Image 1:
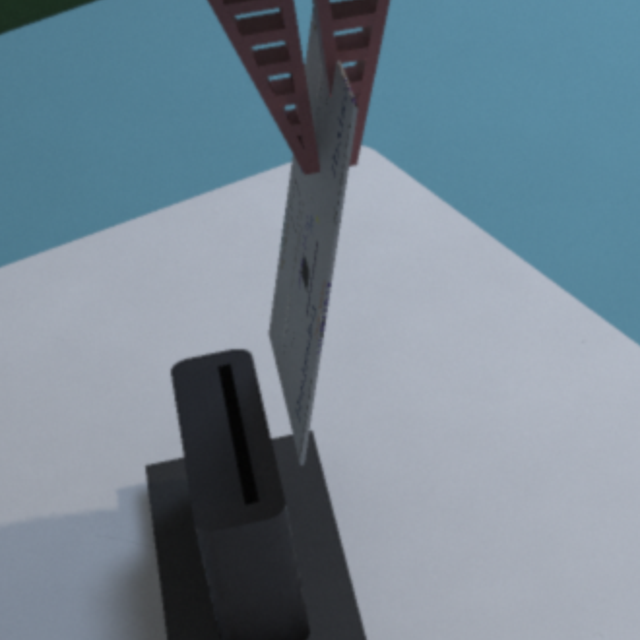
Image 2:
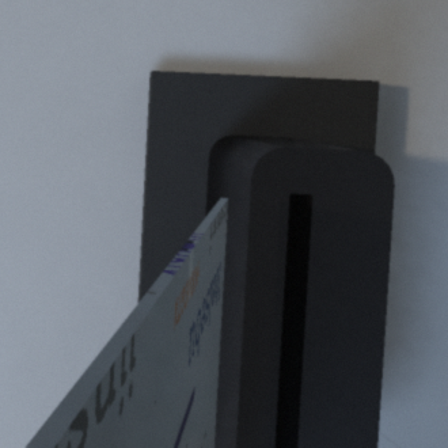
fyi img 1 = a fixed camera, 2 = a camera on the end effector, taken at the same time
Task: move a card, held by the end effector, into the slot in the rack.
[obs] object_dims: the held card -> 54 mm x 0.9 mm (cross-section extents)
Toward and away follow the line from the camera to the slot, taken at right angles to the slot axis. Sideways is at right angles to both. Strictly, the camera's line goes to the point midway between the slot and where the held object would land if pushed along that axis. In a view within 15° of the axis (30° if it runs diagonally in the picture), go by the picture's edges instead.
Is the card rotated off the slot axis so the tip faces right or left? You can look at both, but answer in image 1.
left
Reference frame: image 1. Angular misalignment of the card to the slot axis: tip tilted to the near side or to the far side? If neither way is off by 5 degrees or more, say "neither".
neither
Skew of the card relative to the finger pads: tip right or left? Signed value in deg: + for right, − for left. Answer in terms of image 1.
-15
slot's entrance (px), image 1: [237, 430]
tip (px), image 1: [285, 396]
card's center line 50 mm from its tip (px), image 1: [312, 203]
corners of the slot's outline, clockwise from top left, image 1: [217, 366], [230, 363], [259, 502], [244, 505]
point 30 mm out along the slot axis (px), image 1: [215, 321]
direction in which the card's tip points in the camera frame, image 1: [-0.18, 0.87, 0.46]
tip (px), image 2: [213, 397]
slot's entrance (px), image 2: [289, 388]
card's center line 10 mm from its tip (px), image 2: [205, 430]
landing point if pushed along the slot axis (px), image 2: [205, 376]
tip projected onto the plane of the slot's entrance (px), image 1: [290, 421]
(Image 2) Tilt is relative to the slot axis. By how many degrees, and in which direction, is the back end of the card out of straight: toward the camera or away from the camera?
8°, toward the camera
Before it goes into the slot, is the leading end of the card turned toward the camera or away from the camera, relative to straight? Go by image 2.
away
